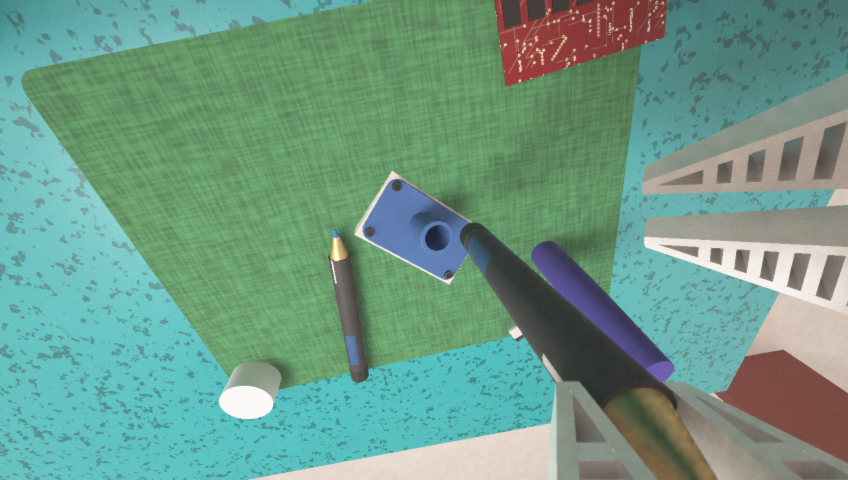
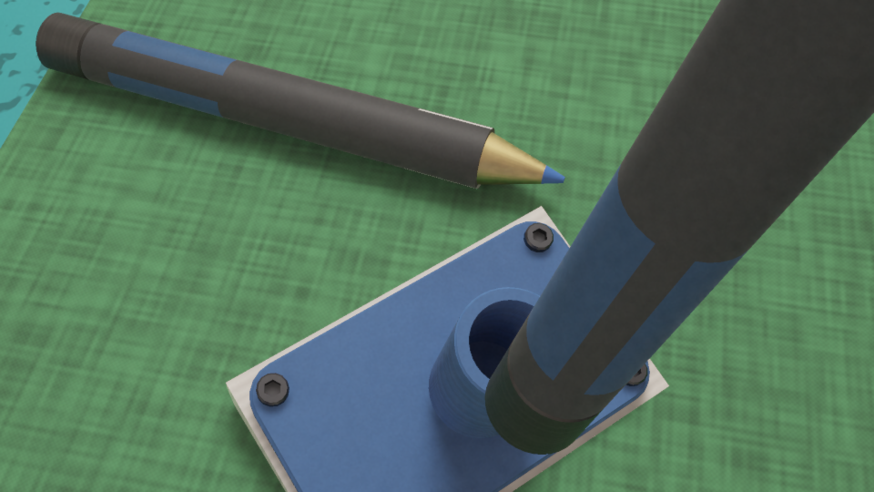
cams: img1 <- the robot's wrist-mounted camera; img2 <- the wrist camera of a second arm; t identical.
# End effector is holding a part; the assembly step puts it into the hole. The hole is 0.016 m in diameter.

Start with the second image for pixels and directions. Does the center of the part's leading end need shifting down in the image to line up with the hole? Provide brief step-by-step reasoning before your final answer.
Leading end at (533, 407), hole at (513, 343)
Gap along the axis ≈ 18.4 mm
Pushed straight in, it lands at (507, 430)
Its miss has a component of 87.7 px down in the image
Scale that way ≈ 5.71 px/mm
Offset = 87.7 / 5.71 = 15.4 mm
Final answer: No
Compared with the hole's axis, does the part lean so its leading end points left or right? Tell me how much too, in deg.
Left, 4 degrees
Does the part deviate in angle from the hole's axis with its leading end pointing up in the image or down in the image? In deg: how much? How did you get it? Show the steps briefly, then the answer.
Leading end at (533, 407)
50 mm back along its center line: (669, 224)
If it were straight, that would be at (650, 302)
The difference has a component of 82.7 px up in the image
At about 9.02 px/mm, that's 82.7 / 9.02 = 9.2 mm
Its rear end leans asin(9.2 / 50) = 11° that way, so its leading end points down in the image
Final answer: Down, 11 degrees
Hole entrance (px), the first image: (437, 238)
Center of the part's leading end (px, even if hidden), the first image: (473, 235)
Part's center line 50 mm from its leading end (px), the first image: (501, 267)
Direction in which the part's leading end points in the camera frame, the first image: [-0.07, -0.27, 0.96]
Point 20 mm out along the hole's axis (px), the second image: (541, 307)
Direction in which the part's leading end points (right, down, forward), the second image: [-0.21, 0.53, 0.82]
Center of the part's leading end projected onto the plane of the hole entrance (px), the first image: (460, 228)
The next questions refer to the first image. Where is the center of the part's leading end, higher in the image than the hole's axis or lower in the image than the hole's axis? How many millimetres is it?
Higher, 4.9 mm
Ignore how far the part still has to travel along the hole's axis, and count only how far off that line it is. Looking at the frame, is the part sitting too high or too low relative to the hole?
Too high
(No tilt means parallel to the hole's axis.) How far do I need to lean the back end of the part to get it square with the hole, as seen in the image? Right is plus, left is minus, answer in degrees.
11°
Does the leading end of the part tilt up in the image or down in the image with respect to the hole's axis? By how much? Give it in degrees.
Up, 1 degree
